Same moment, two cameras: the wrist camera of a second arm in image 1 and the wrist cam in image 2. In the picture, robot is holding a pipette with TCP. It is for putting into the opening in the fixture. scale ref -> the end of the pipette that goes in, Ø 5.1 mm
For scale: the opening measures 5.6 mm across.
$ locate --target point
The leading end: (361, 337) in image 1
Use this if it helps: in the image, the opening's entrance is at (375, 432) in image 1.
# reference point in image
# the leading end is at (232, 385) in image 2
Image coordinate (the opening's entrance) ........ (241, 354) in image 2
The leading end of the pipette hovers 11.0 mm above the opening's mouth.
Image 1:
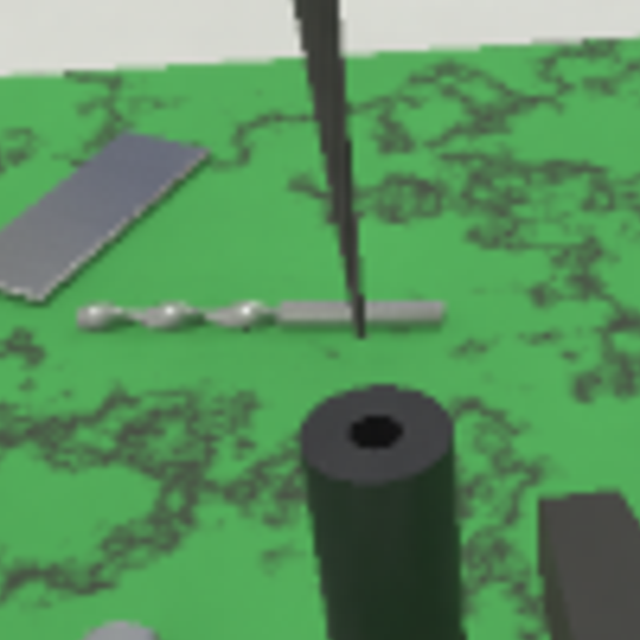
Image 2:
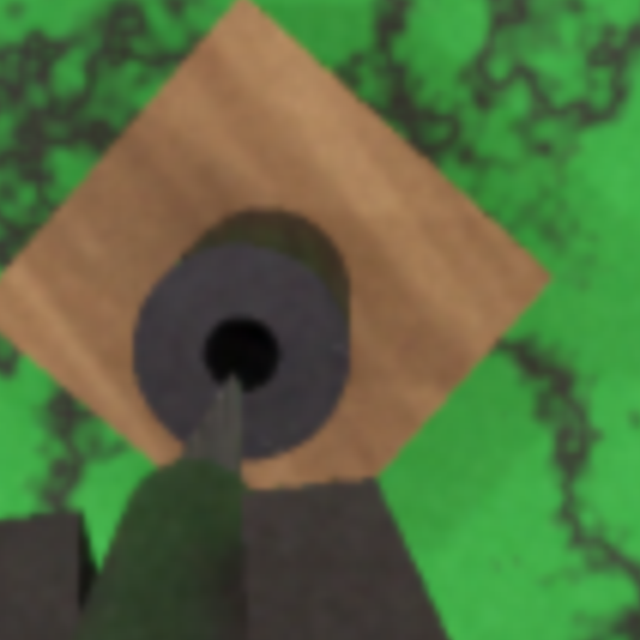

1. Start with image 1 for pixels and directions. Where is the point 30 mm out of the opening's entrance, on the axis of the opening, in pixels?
(347, 163)
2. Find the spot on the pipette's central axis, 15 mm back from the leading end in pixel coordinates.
(342, 197)
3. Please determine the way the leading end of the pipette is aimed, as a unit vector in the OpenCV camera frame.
[0.05, 0.71, 0.70]
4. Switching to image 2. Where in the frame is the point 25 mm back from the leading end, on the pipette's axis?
(215, 447)
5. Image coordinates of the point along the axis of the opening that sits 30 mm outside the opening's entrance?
(222, 403)
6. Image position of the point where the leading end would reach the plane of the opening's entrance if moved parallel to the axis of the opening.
(239, 368)
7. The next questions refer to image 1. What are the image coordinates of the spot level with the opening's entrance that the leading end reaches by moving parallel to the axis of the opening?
(371, 426)
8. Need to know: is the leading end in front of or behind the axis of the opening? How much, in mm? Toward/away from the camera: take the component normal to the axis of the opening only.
1 mm behind
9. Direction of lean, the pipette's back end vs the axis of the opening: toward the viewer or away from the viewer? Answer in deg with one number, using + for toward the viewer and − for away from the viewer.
-2
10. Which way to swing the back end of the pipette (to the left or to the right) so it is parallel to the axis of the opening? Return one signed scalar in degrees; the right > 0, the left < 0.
1
